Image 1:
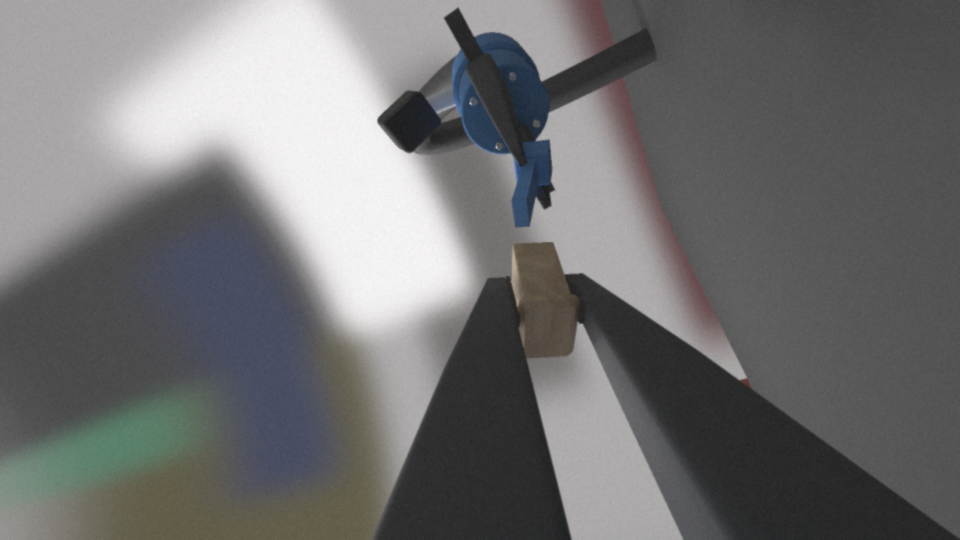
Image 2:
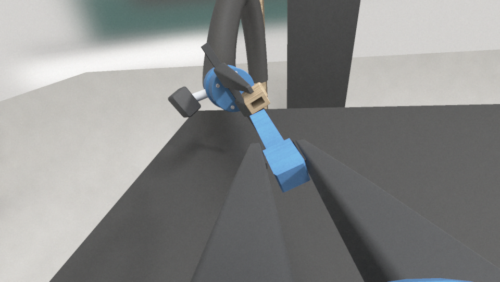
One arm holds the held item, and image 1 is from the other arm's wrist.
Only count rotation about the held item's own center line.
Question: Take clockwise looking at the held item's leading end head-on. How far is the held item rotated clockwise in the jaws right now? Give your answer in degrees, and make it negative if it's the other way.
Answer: +19

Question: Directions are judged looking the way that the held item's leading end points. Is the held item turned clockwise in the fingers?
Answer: No
